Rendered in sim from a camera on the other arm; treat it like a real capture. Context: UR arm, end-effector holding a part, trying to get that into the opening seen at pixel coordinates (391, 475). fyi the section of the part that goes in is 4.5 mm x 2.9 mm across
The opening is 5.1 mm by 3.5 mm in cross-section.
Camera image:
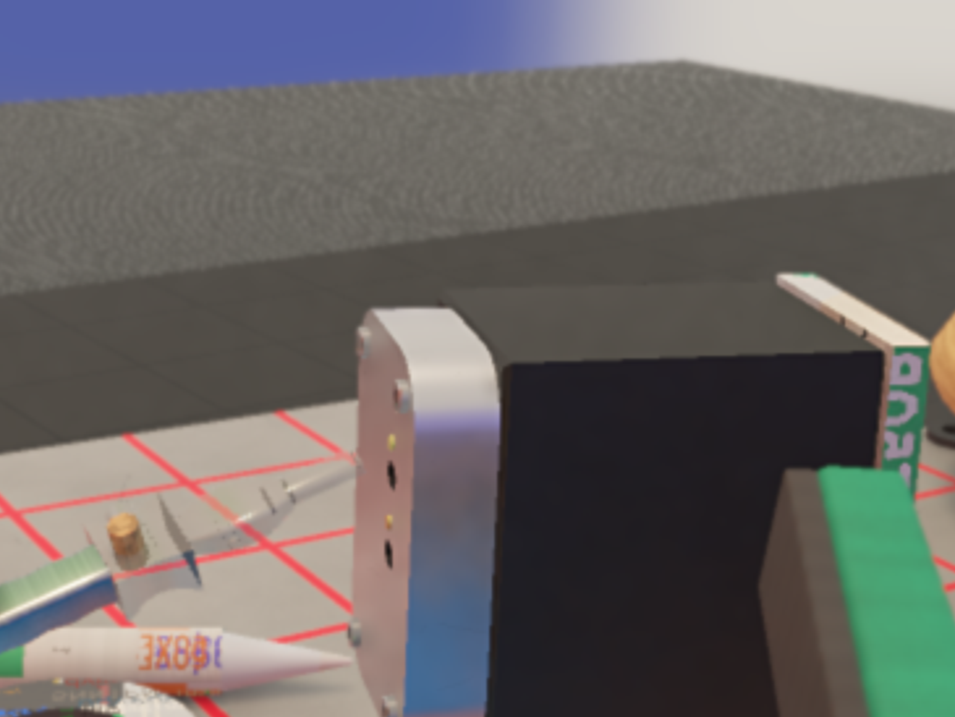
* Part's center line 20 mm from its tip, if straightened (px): (207, 467)
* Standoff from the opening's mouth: 5.3 mm
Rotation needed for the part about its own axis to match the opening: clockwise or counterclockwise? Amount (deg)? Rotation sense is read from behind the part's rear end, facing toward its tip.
Unclear from this view: somewhere between 11 deg counterclockwise and 48 deg counterclockwise. I'd look again from closer, or from another side.
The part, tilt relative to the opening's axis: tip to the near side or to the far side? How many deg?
Far side, 4 deg
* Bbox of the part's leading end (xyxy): [349, 446, 365, 474]
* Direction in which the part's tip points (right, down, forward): [0.87, -0.36, 0.35]
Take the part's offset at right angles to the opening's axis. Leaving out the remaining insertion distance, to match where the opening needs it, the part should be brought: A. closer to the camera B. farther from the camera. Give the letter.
B
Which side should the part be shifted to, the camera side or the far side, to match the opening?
The far side, 3.5 mm.
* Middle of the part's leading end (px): (357, 460)
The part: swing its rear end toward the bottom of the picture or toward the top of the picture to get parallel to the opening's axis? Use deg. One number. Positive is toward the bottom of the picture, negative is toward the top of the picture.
-21
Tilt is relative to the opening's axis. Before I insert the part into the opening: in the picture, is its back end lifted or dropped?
Dropped
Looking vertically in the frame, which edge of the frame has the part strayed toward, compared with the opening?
The top edge
